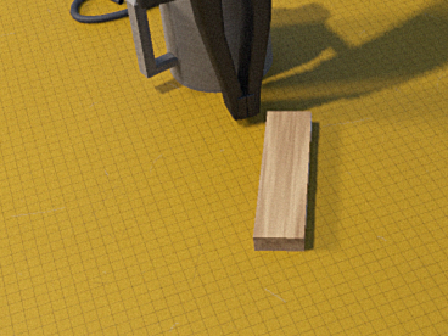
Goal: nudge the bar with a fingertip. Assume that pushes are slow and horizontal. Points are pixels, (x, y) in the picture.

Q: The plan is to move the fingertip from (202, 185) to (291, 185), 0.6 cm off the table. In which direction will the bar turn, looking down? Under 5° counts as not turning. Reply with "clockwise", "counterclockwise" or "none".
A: counterclockwise
